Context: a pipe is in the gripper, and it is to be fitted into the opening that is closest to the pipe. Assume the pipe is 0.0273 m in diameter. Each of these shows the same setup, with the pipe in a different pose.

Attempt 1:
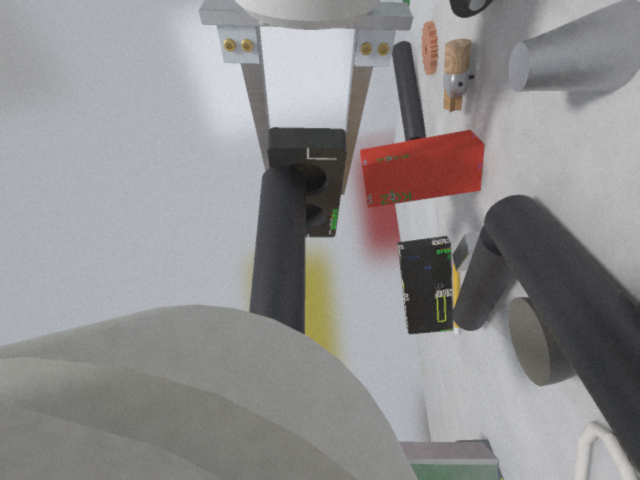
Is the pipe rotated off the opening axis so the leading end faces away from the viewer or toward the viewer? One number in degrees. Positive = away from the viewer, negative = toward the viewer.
0.5
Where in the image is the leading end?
[283, 181]
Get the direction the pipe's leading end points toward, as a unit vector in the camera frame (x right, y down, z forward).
[-0.02, -0.86, 0.51]

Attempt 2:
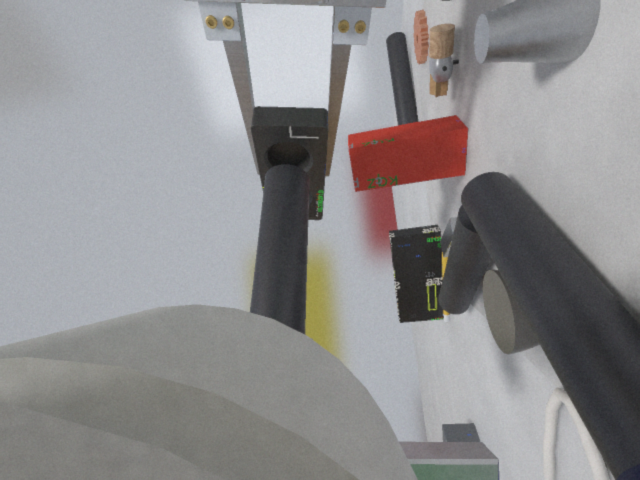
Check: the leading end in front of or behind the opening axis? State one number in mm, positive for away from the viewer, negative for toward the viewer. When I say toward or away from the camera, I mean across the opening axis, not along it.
0.0
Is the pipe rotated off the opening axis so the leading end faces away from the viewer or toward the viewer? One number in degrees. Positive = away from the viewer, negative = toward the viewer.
0.0
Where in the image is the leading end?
[287, 179]
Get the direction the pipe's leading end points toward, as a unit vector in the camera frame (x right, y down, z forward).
[0.01, -0.87, 0.50]

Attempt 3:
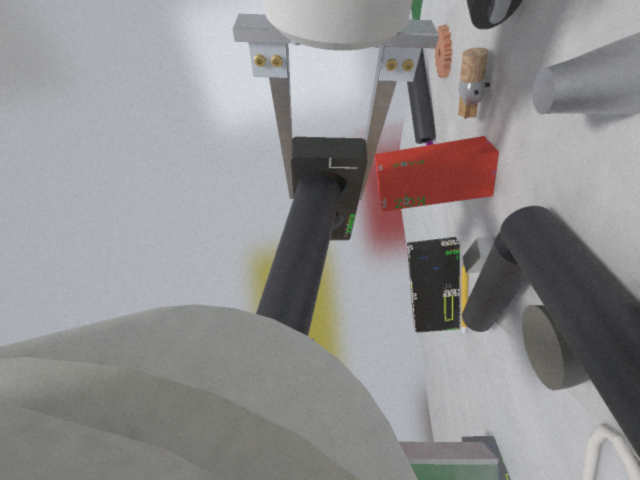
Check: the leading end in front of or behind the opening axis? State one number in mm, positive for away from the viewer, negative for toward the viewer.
-2.8
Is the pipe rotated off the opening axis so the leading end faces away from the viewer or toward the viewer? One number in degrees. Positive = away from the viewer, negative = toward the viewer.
4.8
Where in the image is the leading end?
[319, 188]
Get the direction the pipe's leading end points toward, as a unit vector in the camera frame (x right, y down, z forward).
[0.20, -0.81, 0.54]

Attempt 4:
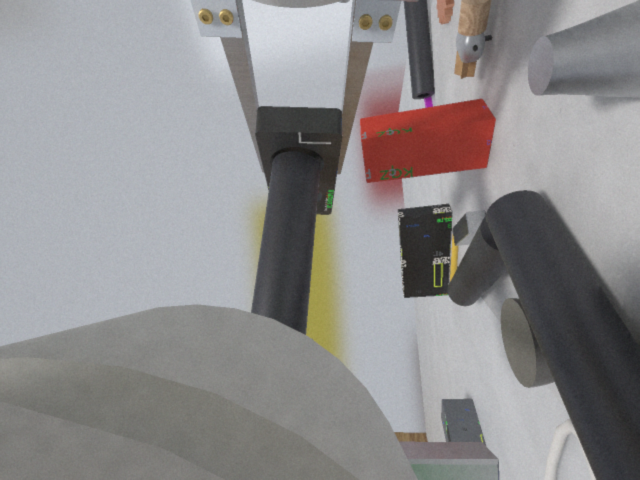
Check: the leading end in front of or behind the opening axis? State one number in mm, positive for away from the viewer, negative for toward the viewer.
-2.1
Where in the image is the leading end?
[296, 165]
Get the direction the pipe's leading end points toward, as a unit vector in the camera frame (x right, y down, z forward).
[0.07, -0.93, 0.35]

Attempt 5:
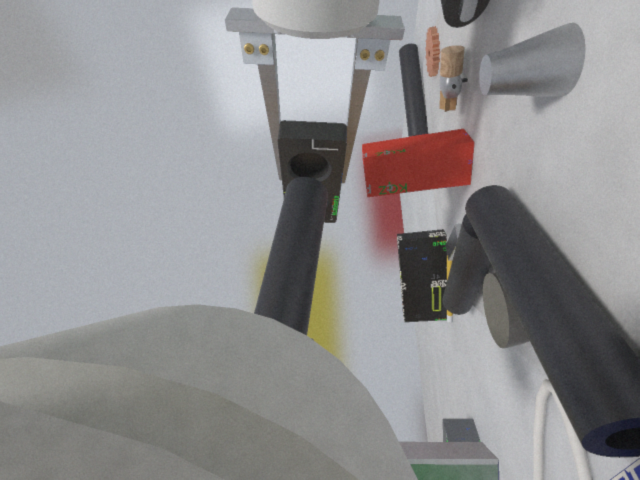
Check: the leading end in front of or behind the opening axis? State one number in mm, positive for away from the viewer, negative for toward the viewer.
-6.8
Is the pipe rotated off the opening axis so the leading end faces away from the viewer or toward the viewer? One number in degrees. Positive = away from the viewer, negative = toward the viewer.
6.9
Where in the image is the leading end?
[307, 192]
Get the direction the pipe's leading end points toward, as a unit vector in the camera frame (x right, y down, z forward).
[0.12, -0.79, 0.60]

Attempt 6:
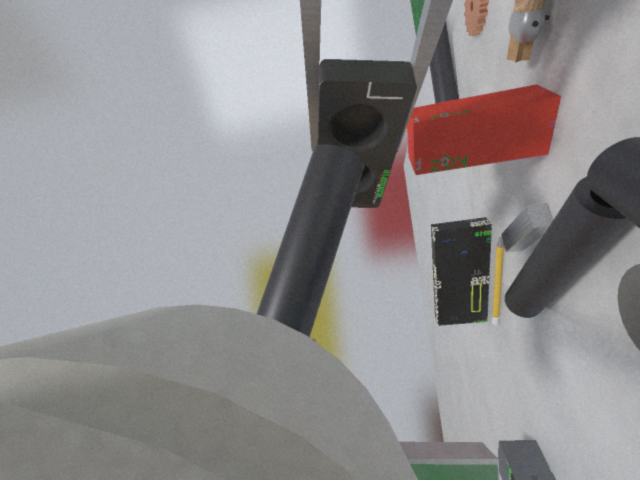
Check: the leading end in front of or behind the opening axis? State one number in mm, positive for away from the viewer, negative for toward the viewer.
3.8
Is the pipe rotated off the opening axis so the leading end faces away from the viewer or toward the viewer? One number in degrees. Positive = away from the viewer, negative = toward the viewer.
-18.6
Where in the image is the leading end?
[338, 158]
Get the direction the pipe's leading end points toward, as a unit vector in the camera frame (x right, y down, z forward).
[0.31, -0.94, 0.15]

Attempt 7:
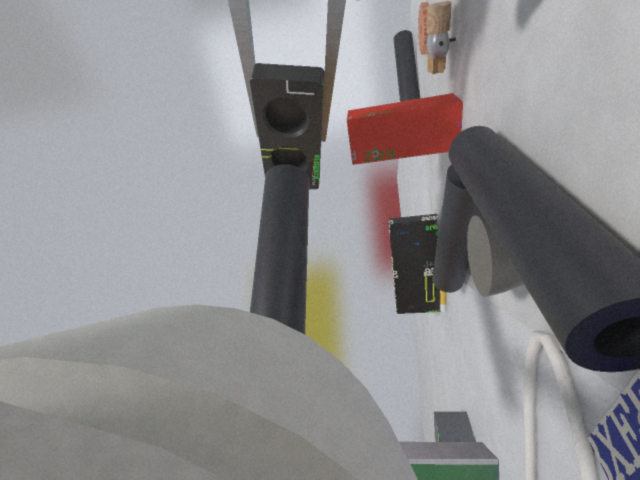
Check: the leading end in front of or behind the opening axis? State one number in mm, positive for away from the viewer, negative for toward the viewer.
7.7
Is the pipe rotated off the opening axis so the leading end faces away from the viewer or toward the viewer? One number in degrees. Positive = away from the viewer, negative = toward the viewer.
-1.9
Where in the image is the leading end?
[287, 179]
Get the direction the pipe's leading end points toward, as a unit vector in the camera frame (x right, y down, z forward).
[0.01, -0.87, 0.50]

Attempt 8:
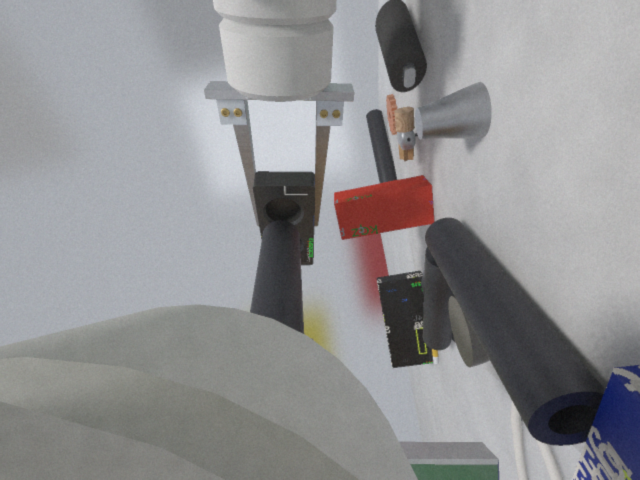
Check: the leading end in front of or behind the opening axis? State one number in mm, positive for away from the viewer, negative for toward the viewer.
2.8
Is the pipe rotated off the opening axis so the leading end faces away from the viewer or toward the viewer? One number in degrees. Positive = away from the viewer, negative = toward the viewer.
21.6
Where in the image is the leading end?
[281, 236]
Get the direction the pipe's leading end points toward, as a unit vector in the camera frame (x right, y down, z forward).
[-0.08, -0.48, 0.87]
